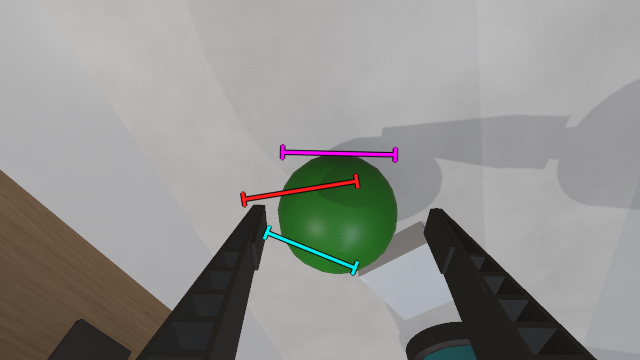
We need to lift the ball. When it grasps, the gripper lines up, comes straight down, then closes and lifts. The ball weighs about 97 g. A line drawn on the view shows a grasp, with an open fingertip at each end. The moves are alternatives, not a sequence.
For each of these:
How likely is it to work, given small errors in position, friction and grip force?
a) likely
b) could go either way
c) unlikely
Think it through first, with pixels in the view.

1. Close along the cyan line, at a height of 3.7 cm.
Open fingertips: (266, 232) and (354, 268)
Way in: clear.
The fingers overlap it by 1.9 cm from their tips.
They meet a corner or a slope.
That's too steep for friction to hold.
Answer: c

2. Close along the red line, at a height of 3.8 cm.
Open fingertips: (243, 199) and (356, 181)
Way in: a finger hits the ball at (364, 214).
Answer: c
